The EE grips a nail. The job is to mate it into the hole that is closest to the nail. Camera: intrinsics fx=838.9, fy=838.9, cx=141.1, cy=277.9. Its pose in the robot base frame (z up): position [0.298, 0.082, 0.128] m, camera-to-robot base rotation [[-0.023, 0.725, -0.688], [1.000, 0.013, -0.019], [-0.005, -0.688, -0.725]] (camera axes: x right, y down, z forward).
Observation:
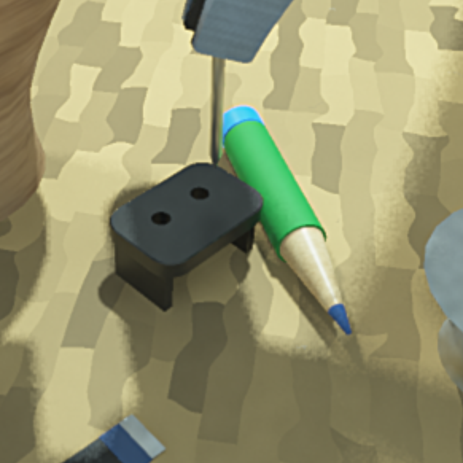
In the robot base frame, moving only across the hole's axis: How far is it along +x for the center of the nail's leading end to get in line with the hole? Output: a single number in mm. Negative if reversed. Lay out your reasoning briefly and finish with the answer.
Move right ≈ -3.6 mm, along [0.07, 1.00, 0.00]
Move farther from the camera ≈ -1.0 mm, along [-1.00, 0.07, 0.00]
x: -3.6 × 0.07 + -1.0 × -1.0 = 0.7 mm
So: 0.7
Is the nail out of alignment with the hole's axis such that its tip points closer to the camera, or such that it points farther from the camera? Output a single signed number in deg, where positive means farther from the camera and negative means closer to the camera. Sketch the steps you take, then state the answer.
Tip at (215, 167)
30 mm back along its center line: (217, 76)
If it were straight, that would be at (222, 69)
The difference has a component of 6.9 px closer to the camera
At about 2.33 px/mm, that's 6.9 / 2.33 = 3.0 mm
Its rear end leans asin(3.0 / 30) = 6° that way, so its tip points farther from the camera
So: 6
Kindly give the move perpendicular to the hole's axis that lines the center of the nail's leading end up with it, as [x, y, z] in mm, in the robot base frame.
[0.7, -3.7, 0.0]
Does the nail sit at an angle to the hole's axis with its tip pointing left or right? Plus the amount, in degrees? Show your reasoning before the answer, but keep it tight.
Tip at (215, 167)
30 mm back along its center line: (217, 76)
If it were straight, that would be at (222, 69)
The difference has a component of 4.0 px left
At about 4.21 px/mm, that's 4.0 / 4.21 = 1.0 mm
Its rear end leans asin(1.0 / 30) = 2° that way, so its tip points right
So: 2 deg right
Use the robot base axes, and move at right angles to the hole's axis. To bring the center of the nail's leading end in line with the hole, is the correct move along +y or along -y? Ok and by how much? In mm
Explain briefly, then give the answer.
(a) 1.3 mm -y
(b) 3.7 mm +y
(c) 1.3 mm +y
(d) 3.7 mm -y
Move right ≈ -3.6 mm, along [0.07, 1.00, 0.00]
Move farther from the camera ≈ -1.0 mm, along [-1.00, 0.07, 0.00]
y: -3.6 × 1.0 + -1.0 × 0.07 = -3.7 mm
So: d
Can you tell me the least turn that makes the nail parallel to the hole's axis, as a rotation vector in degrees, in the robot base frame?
[-2, -6, 0]
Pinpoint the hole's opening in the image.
(199, 193)
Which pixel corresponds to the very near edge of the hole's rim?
(199, 199)
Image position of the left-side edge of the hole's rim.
(189, 192)
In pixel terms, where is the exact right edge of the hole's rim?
(209, 194)
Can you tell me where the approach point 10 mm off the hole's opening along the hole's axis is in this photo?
(201, 164)
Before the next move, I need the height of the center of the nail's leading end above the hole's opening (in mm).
8.5
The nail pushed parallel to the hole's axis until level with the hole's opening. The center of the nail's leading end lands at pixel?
(213, 192)
